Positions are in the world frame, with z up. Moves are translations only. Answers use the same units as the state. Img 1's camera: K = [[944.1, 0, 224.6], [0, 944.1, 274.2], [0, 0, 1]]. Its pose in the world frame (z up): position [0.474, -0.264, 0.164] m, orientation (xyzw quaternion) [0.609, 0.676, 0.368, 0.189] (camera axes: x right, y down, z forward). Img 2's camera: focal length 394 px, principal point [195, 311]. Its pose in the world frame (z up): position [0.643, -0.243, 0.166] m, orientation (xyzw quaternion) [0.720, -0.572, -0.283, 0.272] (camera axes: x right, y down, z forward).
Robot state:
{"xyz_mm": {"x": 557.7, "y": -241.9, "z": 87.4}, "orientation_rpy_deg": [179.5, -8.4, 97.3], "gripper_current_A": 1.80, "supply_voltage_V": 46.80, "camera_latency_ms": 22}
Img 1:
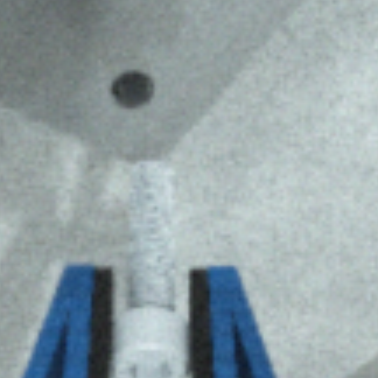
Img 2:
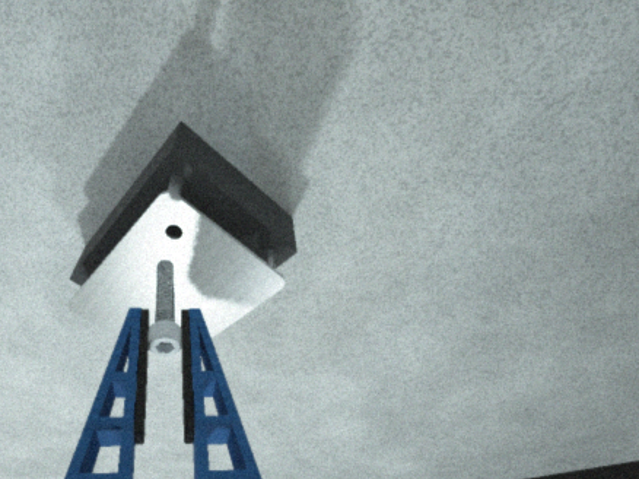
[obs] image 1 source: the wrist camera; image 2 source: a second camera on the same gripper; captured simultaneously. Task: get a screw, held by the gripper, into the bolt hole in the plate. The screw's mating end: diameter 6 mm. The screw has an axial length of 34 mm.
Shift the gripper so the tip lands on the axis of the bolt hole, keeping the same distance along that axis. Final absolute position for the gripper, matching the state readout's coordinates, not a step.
{"x": 557.5, "y": -242.2, "z": 87.4}
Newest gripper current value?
1.80 A
